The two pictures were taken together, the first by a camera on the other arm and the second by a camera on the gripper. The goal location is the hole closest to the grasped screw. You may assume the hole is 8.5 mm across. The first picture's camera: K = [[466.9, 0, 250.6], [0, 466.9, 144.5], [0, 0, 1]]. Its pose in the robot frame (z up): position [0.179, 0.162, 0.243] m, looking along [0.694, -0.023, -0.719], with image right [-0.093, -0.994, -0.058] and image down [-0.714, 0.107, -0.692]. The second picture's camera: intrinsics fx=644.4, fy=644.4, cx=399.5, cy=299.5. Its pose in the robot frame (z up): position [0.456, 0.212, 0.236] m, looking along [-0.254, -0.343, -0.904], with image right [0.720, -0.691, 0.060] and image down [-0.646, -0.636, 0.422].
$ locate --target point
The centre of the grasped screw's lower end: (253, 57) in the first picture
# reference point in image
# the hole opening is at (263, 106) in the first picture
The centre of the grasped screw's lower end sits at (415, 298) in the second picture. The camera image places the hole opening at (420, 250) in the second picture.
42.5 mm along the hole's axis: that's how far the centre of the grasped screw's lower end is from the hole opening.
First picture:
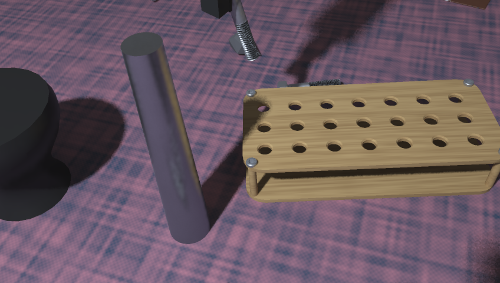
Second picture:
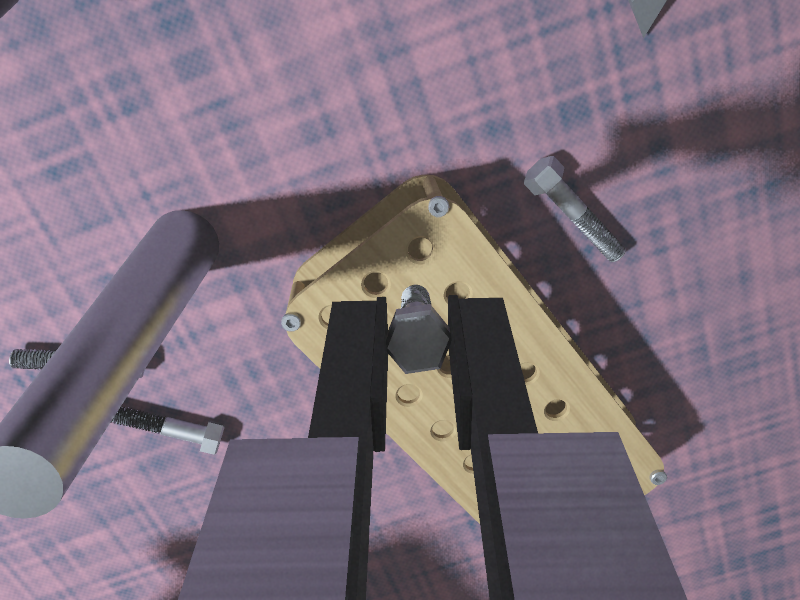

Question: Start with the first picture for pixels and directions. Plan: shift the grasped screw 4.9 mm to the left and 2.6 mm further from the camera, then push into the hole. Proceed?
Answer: Not yet. That move goes the wrong way. Tilt the grasped screw's rear end 14° to the right and 6° nearer to the camera, pivoting on its tip. Move the grasped screw 4.9 mm to the right and 2.6 mm further from the camera. Then slide it straight in.

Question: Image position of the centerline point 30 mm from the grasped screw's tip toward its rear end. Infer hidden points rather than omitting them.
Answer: (237, 13)

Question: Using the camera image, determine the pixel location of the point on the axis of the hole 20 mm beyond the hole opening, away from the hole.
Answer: (262, 83)

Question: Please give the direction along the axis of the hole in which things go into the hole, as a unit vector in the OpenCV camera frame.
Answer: [0.06, 0.69, 0.72]

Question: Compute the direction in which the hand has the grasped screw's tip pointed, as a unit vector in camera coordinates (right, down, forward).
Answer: [0.29, 0.73, 0.62]

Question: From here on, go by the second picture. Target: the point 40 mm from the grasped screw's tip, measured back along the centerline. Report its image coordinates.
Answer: (417, 332)

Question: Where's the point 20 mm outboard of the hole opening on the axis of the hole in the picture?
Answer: (426, 273)

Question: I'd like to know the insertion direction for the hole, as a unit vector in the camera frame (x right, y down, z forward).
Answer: [-0.06, -0.42, 0.90]

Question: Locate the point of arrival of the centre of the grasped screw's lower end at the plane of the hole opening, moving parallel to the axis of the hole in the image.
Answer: (405, 244)

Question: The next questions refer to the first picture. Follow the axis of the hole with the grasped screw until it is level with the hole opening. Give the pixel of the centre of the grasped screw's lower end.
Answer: (256, 109)

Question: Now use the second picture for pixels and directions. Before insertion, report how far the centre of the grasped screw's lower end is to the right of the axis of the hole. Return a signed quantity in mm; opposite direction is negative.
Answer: -4.6

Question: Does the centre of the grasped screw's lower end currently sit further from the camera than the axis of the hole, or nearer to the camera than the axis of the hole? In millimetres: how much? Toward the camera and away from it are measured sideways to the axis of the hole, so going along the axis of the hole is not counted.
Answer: Nearer, 3.1 mm

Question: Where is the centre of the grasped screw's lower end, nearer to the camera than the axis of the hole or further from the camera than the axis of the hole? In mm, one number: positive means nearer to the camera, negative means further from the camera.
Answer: +3.1
